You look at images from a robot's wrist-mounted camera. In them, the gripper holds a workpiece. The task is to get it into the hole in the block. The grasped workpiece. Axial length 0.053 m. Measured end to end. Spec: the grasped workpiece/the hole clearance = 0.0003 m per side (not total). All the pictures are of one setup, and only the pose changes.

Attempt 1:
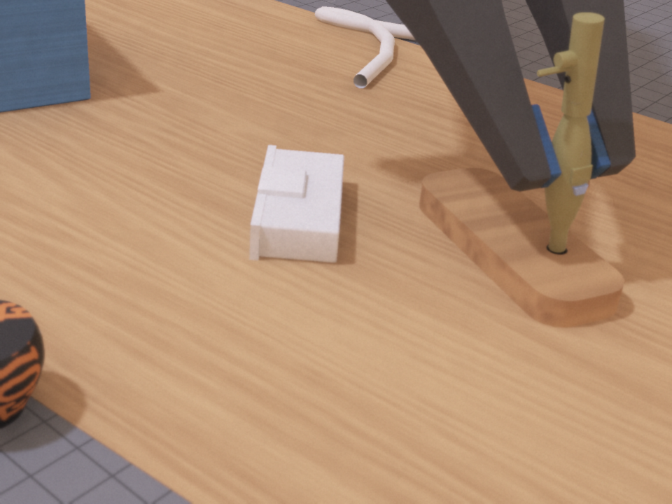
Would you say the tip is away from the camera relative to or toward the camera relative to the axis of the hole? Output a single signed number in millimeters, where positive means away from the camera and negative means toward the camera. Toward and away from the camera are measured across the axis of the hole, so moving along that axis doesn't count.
0.0
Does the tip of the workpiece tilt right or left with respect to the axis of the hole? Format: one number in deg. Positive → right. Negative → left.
4
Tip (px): [557, 247]
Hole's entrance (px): [556, 249]
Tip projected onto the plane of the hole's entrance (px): [556, 249]
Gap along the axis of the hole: 0.3 mm

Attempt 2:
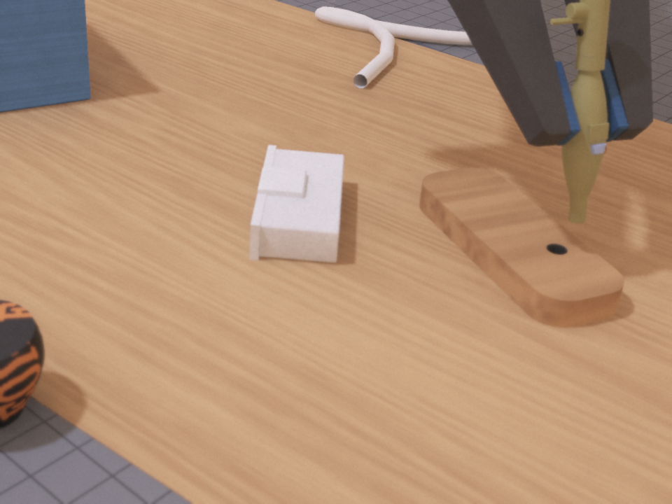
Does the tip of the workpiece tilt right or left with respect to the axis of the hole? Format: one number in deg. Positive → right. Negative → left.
8
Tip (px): [577, 220]
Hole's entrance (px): [556, 249]
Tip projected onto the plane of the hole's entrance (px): [570, 250]
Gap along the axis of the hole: 7.6 mm

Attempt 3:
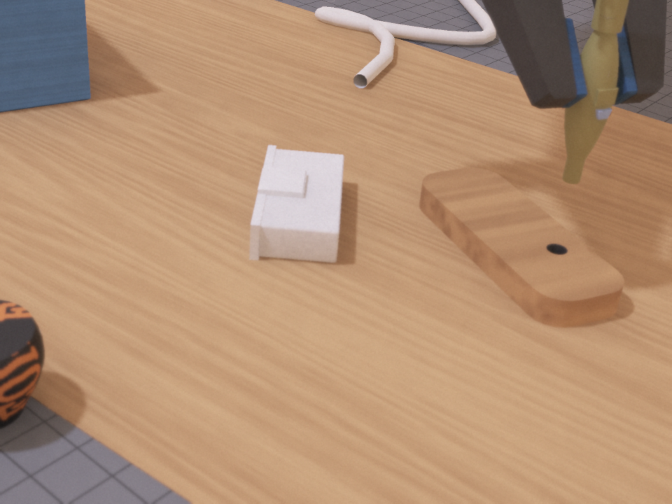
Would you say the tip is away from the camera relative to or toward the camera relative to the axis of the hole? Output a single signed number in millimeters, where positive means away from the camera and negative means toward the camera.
-1.0
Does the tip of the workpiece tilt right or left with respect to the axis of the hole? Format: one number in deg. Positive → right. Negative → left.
0
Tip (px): [571, 180]
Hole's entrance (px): [556, 249]
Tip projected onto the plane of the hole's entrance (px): [554, 250]
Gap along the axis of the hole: 17.8 mm
